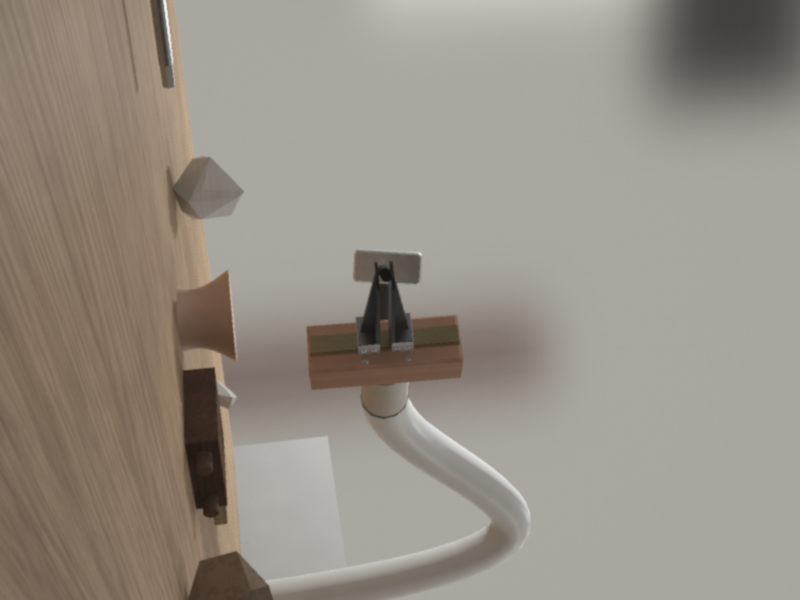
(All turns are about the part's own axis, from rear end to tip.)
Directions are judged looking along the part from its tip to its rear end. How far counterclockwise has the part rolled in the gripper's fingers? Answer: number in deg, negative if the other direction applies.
17
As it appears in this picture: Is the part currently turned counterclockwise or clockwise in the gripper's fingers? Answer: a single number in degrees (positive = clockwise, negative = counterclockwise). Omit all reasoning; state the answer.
-17
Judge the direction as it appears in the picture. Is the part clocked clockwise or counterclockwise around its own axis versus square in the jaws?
counterclockwise
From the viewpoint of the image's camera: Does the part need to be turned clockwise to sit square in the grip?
yes
